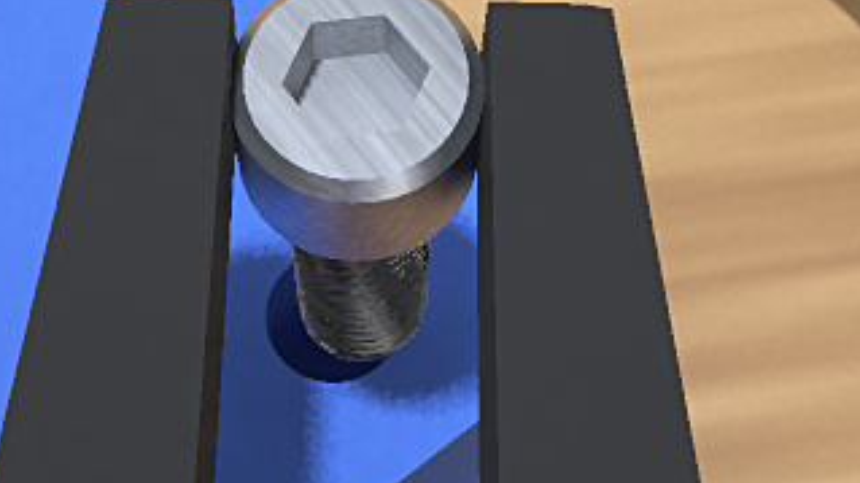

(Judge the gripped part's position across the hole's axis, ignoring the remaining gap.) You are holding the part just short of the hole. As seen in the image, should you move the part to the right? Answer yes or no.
No

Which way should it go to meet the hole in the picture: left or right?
Left
